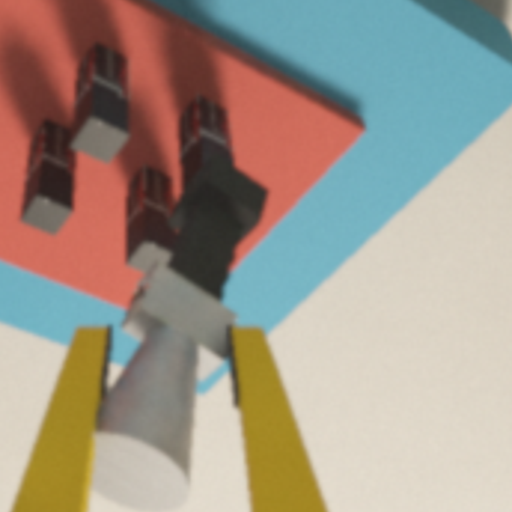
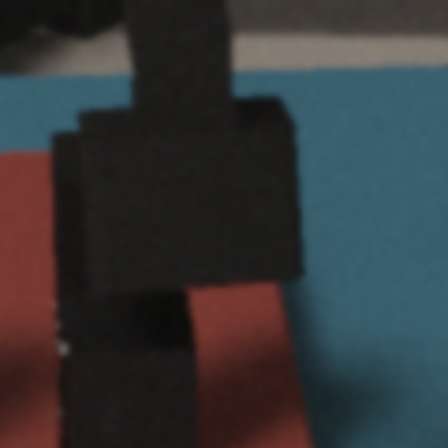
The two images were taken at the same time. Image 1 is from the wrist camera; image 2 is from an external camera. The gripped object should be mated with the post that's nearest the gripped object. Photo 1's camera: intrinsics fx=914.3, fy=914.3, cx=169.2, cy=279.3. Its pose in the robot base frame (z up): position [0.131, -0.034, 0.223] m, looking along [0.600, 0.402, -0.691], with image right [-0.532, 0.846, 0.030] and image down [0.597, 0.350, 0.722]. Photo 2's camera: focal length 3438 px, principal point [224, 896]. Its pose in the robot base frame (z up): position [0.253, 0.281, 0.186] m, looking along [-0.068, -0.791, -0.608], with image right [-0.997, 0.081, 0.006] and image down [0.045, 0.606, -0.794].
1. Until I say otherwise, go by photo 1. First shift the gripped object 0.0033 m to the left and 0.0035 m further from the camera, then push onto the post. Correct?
Not yet. Swing the gripped object's rear end 14 degrees to the right and 8 degrees further from the camera, pivoting on its leading end. Then make that move, and slide it straight on.
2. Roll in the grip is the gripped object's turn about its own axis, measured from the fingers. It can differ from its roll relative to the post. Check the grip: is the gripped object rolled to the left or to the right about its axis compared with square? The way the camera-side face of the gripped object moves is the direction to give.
right
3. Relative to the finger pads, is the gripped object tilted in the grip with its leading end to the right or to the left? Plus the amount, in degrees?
right, 13 degrees
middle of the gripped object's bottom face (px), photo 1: [224, 192]
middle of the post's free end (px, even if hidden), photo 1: [209, 193]
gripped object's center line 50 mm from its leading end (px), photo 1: [172, 345]
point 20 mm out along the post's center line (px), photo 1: [215, 254]
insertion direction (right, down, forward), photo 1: [-0.03, -0.72, 0.69]
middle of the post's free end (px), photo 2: [130, 321]
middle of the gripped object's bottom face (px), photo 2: [194, 269]
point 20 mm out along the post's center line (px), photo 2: [127, 71]
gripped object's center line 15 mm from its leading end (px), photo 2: [180, 63]
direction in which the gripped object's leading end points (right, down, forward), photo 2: [0.07, 0.93, 0.37]
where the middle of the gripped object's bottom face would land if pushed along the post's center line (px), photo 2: [194, 321]
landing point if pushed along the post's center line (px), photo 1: [222, 179]
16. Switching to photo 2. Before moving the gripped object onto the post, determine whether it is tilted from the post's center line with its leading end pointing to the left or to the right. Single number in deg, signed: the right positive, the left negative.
4
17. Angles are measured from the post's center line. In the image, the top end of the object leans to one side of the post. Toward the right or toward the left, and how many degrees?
Toward the left, 4°
